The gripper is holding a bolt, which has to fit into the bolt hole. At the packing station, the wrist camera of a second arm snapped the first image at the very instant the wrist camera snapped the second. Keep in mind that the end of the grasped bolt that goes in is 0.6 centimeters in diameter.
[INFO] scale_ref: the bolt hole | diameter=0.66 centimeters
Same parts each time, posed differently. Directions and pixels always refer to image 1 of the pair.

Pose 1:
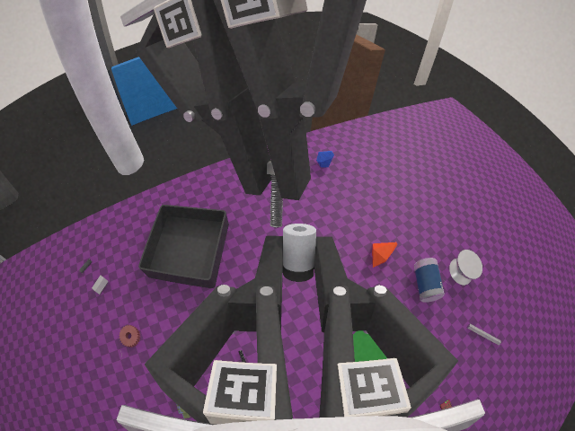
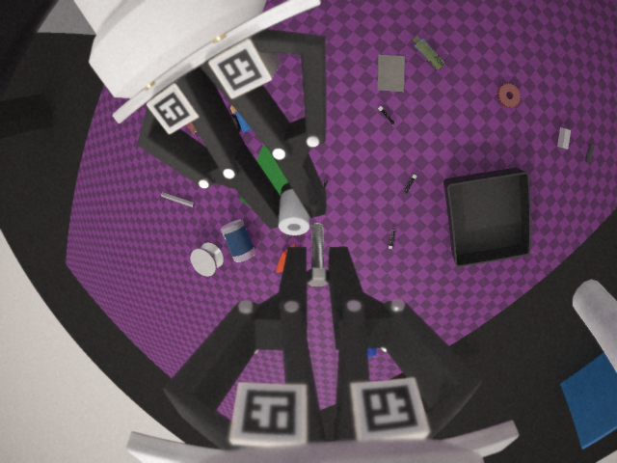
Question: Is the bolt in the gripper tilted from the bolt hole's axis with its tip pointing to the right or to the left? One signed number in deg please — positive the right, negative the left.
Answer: -2
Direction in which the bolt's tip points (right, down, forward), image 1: [-0.04, 0.96, 0.29]
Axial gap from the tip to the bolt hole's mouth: 0.2 mm

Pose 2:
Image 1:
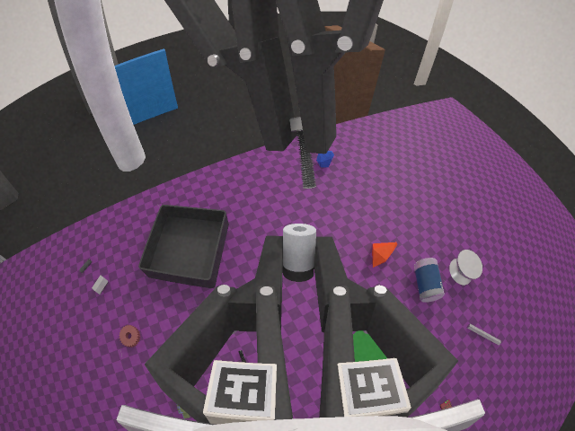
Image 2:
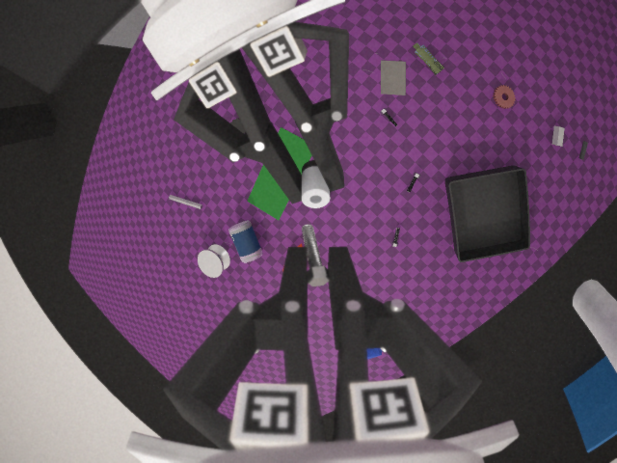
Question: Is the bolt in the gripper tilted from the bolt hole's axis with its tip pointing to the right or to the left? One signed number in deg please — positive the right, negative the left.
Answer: 9
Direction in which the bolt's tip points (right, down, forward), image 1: [0.13, 0.96, 0.23]
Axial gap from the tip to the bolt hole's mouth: 20.2 mm
